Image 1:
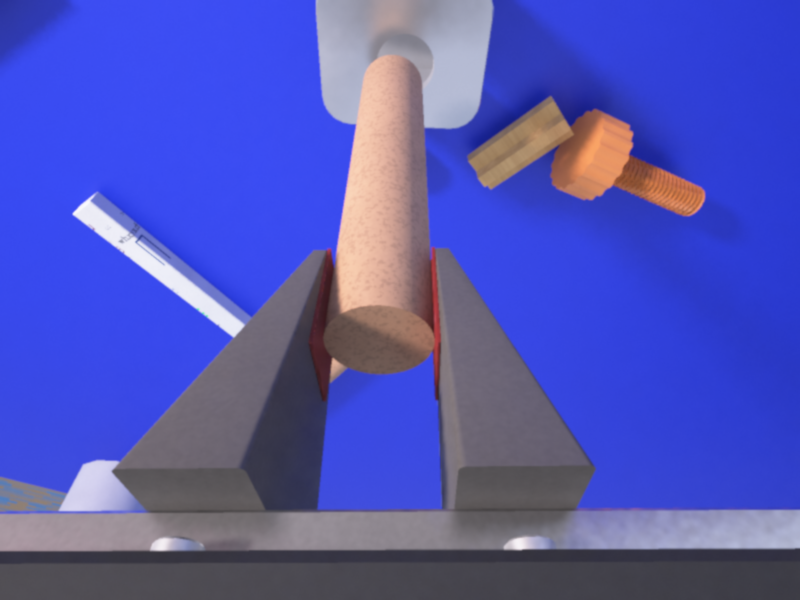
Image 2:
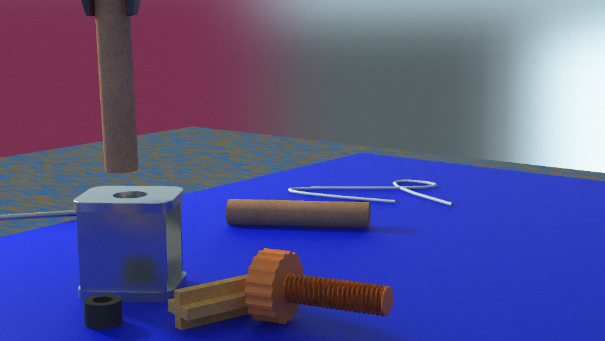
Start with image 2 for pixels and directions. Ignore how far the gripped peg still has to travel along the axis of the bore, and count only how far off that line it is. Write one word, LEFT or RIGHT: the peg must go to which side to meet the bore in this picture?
RIGHT
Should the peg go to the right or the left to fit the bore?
It should go to the right.
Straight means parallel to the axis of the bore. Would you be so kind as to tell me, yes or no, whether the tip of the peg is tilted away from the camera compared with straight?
Yes
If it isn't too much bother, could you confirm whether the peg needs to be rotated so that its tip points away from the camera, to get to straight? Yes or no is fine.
No
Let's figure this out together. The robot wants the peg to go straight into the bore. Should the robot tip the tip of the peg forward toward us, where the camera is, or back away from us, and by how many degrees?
Forward toward us, 4 degrees.
